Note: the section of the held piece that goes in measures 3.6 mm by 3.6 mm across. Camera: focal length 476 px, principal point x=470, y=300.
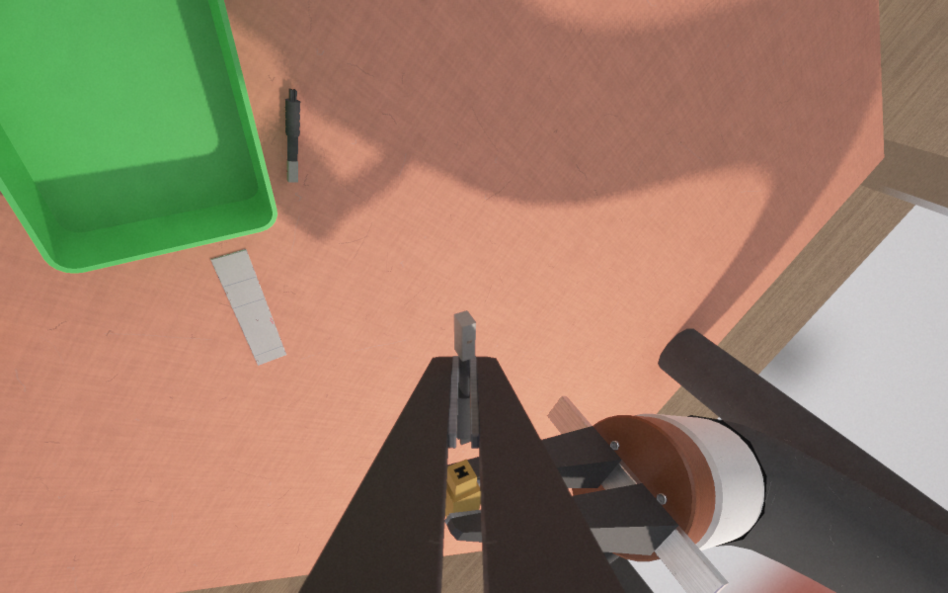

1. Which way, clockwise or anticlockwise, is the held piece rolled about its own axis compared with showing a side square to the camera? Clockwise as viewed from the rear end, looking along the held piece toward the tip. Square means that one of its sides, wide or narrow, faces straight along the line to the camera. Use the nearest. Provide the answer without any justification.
anticlockwise

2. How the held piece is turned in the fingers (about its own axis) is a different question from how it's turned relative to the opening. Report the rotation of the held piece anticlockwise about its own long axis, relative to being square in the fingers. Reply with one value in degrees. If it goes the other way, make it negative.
+25.2

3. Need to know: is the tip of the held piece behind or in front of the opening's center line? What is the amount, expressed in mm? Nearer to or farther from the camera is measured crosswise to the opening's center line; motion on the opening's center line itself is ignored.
4 mm behind

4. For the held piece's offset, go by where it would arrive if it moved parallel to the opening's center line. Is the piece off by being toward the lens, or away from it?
Away from the lens, 4 mm.

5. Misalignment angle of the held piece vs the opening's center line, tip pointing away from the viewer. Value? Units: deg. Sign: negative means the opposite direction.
+0.8

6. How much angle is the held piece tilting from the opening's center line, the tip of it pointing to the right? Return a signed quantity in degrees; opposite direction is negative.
+2.0

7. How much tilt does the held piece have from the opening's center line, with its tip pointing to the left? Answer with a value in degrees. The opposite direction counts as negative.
-2.0

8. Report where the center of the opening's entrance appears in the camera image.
x=461, y=472

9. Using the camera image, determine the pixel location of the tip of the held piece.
x=463, y=439

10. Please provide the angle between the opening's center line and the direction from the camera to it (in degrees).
33.4

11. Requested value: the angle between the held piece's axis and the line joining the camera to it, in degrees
36.2

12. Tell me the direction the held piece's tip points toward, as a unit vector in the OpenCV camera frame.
[-0.02, 0.79, 0.61]

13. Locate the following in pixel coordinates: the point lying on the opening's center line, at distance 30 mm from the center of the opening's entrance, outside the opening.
x=465, y=414

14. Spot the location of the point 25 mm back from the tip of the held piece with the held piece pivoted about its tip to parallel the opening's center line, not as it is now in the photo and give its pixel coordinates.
x=467, y=388

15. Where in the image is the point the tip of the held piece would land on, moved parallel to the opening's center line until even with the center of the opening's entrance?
x=462, y=460
